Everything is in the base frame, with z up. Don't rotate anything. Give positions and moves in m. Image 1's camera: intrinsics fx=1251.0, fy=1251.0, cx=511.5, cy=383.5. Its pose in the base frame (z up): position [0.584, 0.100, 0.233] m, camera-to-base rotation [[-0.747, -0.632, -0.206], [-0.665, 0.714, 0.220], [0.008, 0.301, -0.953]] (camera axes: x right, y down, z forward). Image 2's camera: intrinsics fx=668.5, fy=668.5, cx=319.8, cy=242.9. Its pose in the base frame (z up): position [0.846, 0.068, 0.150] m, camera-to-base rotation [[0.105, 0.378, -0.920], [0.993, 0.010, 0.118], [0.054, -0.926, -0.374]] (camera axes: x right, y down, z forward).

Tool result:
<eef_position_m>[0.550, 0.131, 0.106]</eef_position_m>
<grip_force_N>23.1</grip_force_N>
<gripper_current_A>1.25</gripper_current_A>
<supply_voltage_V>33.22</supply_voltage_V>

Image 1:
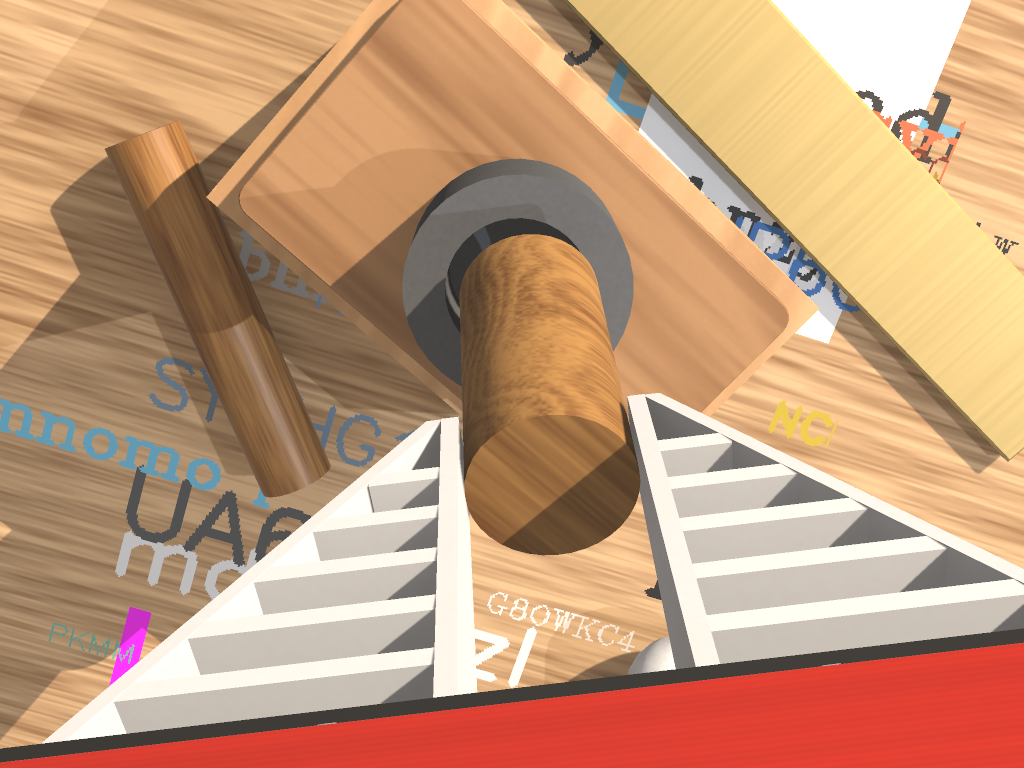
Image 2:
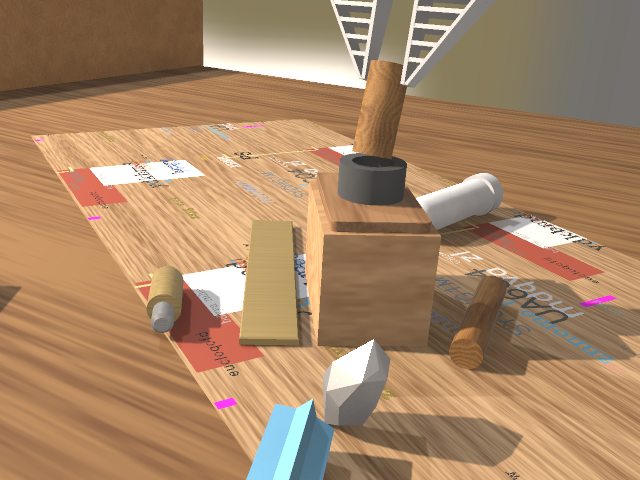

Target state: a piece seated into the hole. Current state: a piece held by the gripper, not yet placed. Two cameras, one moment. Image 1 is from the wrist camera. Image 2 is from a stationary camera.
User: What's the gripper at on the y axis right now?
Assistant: 0.131 m
